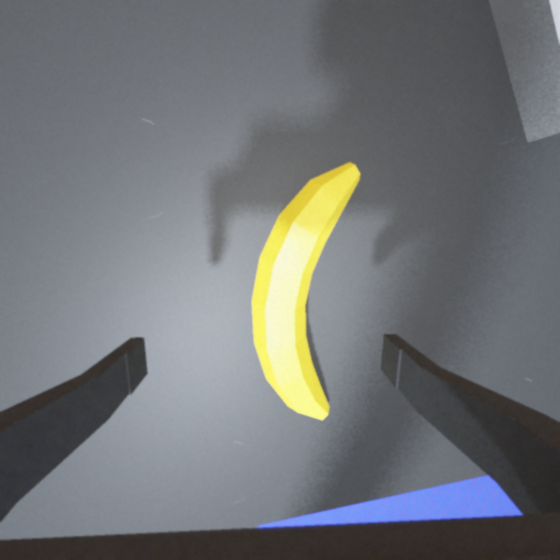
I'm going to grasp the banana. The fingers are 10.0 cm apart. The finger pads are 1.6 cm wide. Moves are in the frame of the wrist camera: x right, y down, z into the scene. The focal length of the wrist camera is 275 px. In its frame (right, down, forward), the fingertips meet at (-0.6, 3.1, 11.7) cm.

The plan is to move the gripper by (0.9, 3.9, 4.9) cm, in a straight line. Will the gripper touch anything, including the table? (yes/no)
no

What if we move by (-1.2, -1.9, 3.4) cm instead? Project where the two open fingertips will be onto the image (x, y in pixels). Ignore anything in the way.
(155, 302) and (338, 300)

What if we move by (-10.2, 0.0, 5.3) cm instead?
(21, 331) and (187, 329)

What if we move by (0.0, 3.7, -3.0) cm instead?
(98, 502) and (416, 489)

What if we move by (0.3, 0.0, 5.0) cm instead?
(192, 332) and (357, 330)
